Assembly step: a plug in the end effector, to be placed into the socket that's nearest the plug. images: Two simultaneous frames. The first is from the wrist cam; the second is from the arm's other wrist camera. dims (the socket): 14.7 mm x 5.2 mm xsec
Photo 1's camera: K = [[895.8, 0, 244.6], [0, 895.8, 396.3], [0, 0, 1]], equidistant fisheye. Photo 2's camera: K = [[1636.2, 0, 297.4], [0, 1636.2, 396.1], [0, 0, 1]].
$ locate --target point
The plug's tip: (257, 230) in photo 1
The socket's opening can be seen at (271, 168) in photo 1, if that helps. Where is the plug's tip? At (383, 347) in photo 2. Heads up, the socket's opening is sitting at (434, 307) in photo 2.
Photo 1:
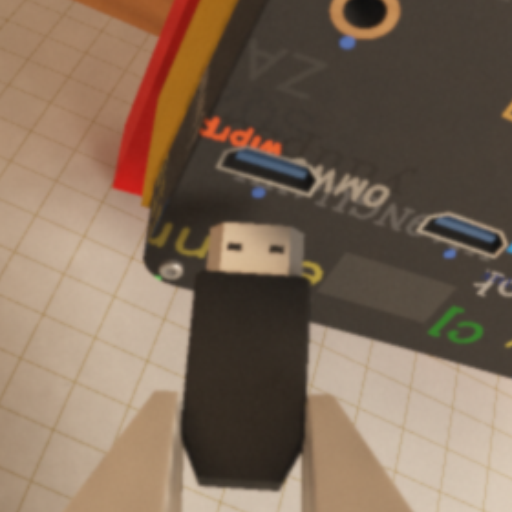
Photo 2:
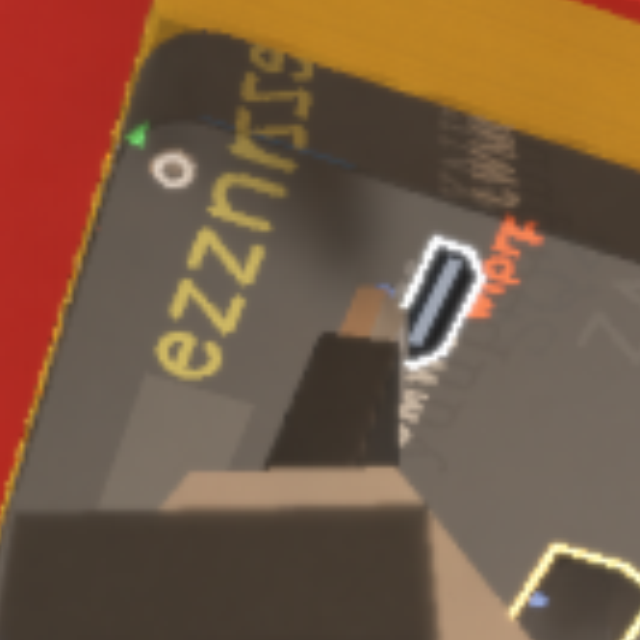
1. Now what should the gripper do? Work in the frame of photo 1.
Tilt the plug's rear end 11° nearer to the camera, pivoting on its tip. Turn it 20° clockwise, as seen from its rear end. Shift the plug 2 mm to the right and 5 mm nearer to the camera. Then guide it straight in.
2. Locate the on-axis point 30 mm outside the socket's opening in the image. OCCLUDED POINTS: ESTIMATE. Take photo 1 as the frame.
(265, 328)
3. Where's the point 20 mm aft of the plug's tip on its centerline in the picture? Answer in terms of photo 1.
(248, 353)
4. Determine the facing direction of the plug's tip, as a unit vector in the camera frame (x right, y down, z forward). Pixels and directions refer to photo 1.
[0.07, -0.94, 0.34]
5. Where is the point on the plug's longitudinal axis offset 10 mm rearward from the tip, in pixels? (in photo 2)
(358, 413)
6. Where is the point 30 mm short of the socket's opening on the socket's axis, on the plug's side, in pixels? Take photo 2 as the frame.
(433, 521)
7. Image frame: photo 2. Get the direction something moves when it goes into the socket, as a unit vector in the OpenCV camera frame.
[0.07, -0.65, 0.76]
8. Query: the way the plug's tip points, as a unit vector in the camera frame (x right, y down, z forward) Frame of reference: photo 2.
[0.26, -0.62, 0.74]
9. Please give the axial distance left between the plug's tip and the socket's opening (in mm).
9
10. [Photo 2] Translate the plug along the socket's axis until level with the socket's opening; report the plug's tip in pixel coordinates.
(385, 293)
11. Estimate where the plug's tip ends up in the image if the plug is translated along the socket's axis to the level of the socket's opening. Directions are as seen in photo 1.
(259, 190)
